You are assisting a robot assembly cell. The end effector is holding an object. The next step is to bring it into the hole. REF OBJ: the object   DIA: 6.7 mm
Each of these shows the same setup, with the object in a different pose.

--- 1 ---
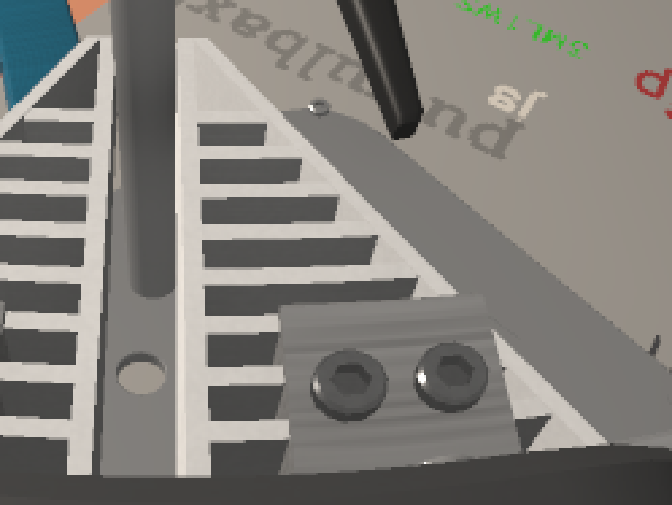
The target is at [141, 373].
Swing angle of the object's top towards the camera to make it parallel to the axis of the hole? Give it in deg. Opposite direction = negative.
0.1
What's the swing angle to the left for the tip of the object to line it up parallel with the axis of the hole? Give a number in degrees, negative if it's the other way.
1.6
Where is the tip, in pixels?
[153, 280]

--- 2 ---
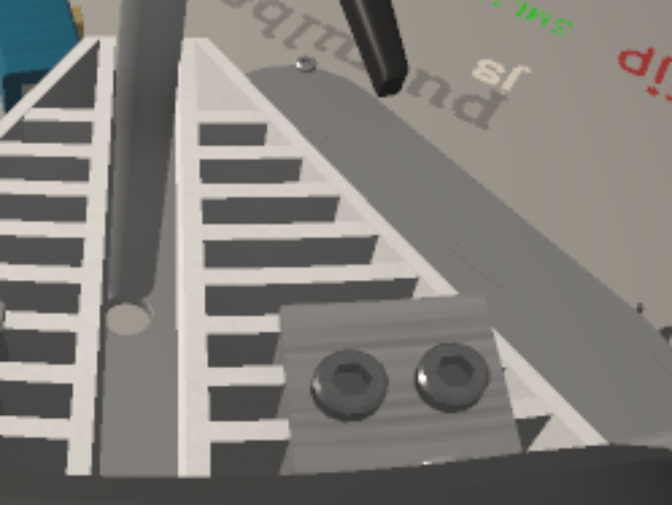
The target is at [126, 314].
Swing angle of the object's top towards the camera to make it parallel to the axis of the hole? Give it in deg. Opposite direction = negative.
0.6
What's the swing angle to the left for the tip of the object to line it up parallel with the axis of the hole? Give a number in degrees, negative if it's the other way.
-1.9
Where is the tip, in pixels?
[129, 282]

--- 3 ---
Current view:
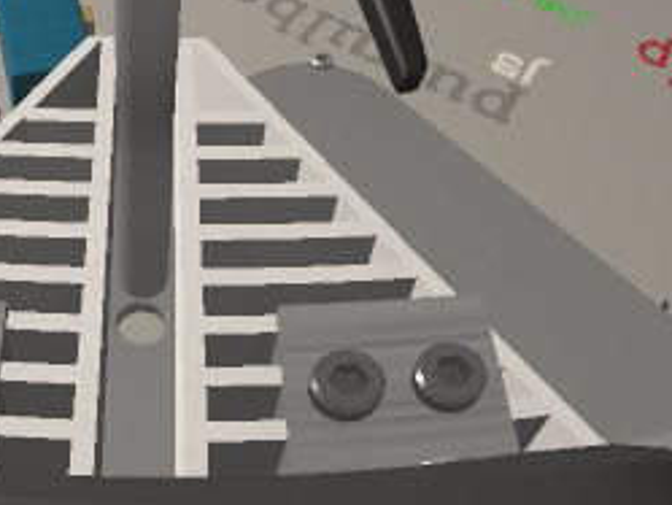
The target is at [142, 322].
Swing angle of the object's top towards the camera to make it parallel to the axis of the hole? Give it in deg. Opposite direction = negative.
0.0
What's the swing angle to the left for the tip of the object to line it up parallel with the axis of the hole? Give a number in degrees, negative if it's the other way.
0.0
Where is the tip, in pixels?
[143, 279]

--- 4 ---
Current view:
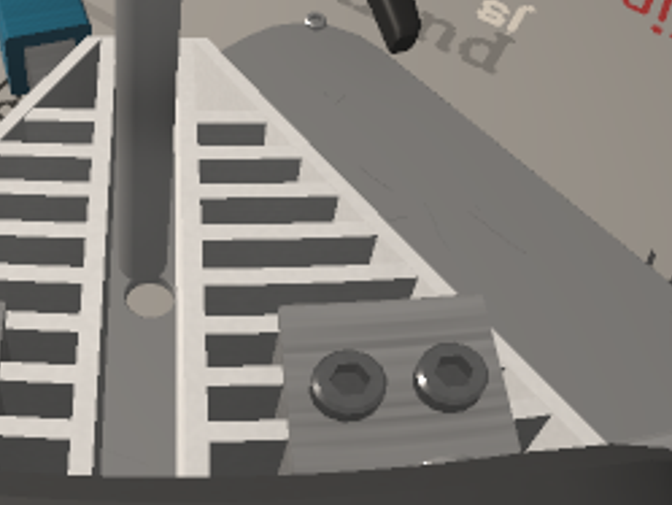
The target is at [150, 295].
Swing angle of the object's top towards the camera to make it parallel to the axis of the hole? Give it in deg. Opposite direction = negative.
0.0
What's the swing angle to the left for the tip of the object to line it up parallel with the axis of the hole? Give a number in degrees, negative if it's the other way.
0.0
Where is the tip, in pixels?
[142, 262]

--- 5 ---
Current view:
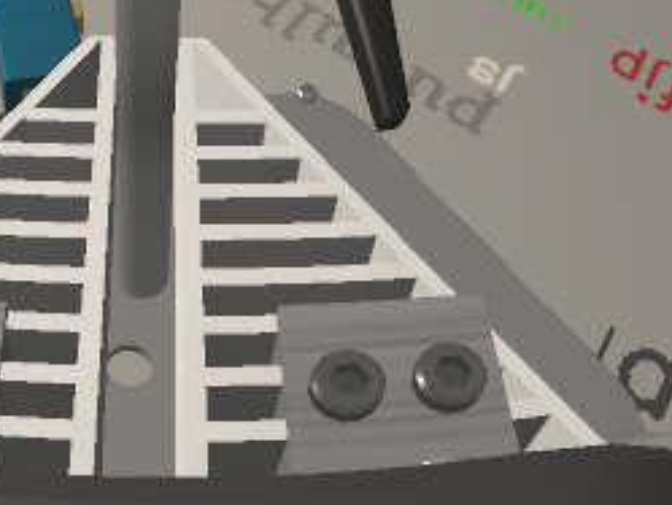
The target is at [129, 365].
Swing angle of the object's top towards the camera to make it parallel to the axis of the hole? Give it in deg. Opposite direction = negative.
7.6
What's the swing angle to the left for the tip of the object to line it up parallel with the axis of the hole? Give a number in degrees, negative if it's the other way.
3.6
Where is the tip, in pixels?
[143, 279]

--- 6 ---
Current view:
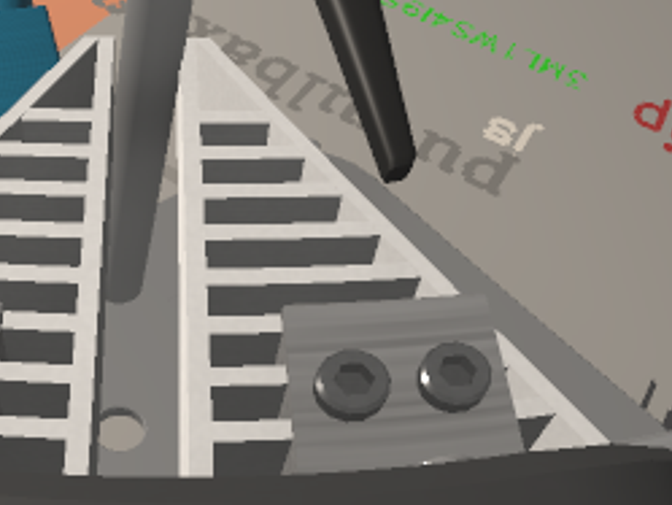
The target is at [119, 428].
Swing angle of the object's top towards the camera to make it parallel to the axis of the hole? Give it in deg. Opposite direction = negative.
1.5
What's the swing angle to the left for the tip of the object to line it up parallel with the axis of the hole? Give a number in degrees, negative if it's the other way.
-5.6
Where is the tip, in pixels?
[117, 285]
